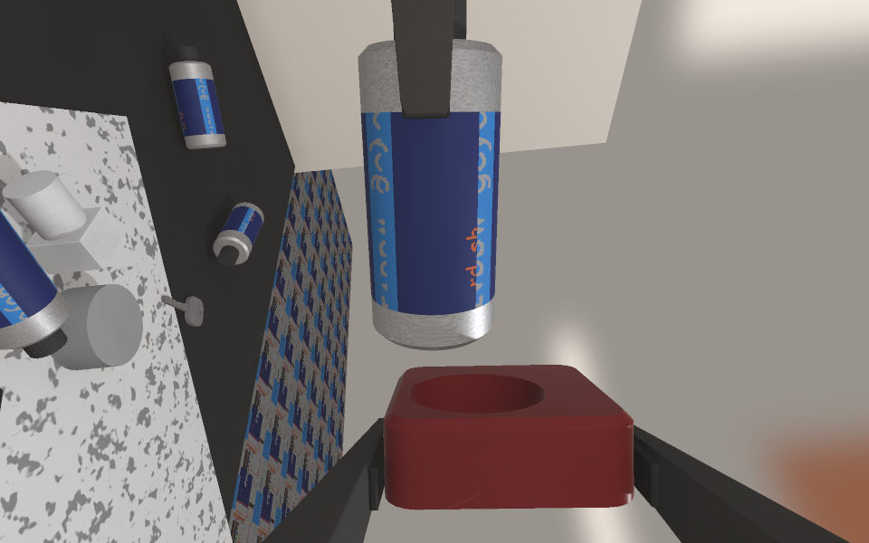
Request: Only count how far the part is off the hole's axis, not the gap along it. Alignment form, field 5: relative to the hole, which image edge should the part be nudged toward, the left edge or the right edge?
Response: Right edge

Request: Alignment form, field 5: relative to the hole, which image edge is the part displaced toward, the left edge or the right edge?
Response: Left edge

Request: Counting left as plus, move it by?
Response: -10.8 mm

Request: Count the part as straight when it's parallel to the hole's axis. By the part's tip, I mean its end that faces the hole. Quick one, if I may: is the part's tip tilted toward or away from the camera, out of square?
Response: Away
